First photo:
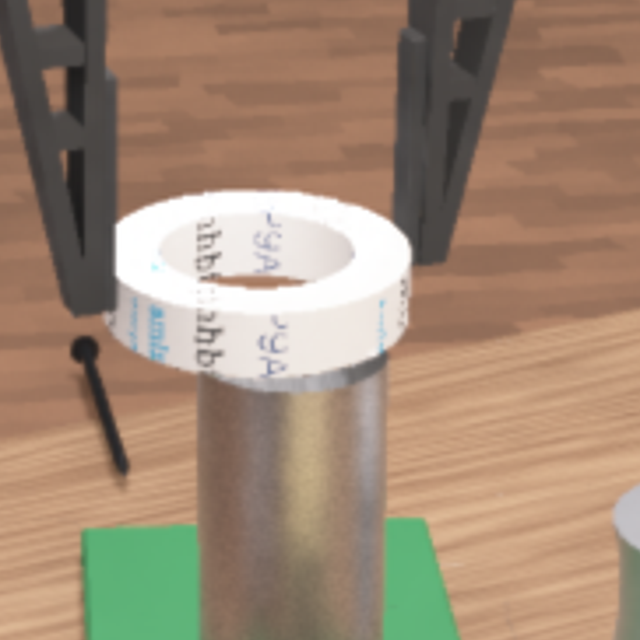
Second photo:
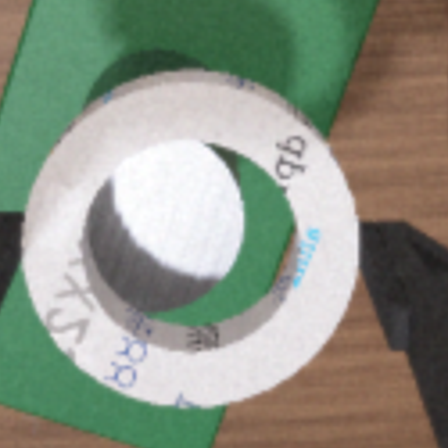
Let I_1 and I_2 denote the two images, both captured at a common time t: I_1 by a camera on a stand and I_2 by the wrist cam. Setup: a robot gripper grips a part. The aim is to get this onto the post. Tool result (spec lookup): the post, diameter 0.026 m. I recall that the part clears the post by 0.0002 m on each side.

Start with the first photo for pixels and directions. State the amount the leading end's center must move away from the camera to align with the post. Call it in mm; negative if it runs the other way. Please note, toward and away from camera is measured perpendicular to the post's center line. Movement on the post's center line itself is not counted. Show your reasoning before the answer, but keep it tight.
The first photo: leading end at (255, 314), post at (292, 354)
The second photo: leading end at (191, 226), post at (145, 221)
Let g be the gap along the axis, d the offset away from the first photo's camera, and s the offset to the right in the first photo
s ≈ -4.9 mm
In the first photo it looks 5.3 mm out along the axis: 0.92 g + 0.39 d = 5.3
In the second photo it looks 0.0 mm out along the axis: 0.31 g + 0.91 d - 0.26 s = 0.0
Solving: g = 7.4 mm, d = -3.9 mm
Answer: 3.9
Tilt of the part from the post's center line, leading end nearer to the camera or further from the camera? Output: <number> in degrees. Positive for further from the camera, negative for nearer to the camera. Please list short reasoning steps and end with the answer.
If it were straight, the part would be seen about 68° from end-on
It's seen about 66° from end-on
Its back end leans 68 - 66 = 2° nearer to the camera, so its leading end points further from the camera
Answer: 2
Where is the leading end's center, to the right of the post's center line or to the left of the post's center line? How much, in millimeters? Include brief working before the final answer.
Leading end at (255, 314), post at (292, 354)
Gap along the axis ≈ 7.5 mm
Pushed straight on, it lands at (255, 365)
Its miss has a component of 36.5 px to the left
Scale that way ≈ 7.44 px/mm
Offset = 36.5 / 7.44 = 4.9 mm
Answer: 4.9 mm left
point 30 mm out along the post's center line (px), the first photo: (293, 145)
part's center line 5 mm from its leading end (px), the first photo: (256, 279)
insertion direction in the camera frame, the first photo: [0.01, 0.93, 0.36]
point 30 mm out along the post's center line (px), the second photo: (134, 304)
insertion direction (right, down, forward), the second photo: [0.00, -0.22, 0.97]
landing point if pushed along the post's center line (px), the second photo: (191, 209)
